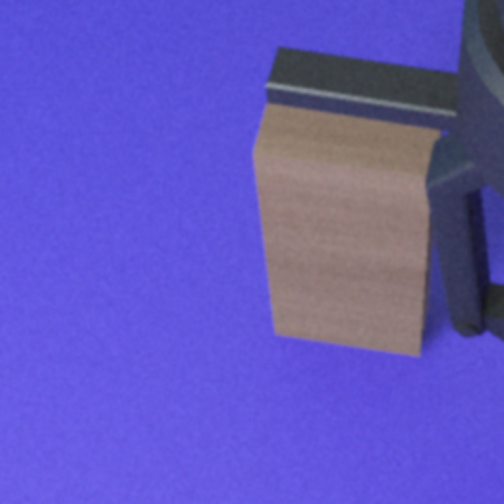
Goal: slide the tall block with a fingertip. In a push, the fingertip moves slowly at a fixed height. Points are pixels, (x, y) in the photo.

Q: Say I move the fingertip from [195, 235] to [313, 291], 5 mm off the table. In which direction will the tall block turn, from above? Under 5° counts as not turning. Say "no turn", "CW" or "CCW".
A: no turn
